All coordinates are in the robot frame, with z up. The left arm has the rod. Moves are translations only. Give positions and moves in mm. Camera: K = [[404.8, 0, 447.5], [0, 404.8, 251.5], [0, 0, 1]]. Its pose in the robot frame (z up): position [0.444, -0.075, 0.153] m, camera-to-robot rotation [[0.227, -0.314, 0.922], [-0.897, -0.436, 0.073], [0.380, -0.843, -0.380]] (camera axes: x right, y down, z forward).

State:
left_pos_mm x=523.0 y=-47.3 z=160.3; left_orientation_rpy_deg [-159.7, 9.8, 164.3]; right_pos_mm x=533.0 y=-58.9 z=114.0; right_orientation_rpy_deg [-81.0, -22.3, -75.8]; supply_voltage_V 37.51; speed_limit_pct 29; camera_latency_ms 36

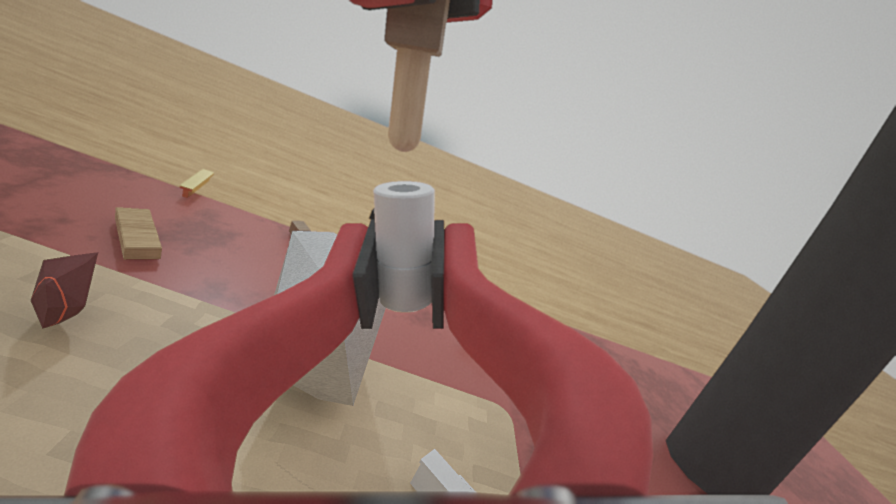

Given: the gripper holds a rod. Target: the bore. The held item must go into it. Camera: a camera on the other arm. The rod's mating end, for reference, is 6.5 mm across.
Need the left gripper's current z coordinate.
160.3
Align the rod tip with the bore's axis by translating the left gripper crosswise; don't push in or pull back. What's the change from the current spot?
x=0.0 y=-0.1 z=0.0
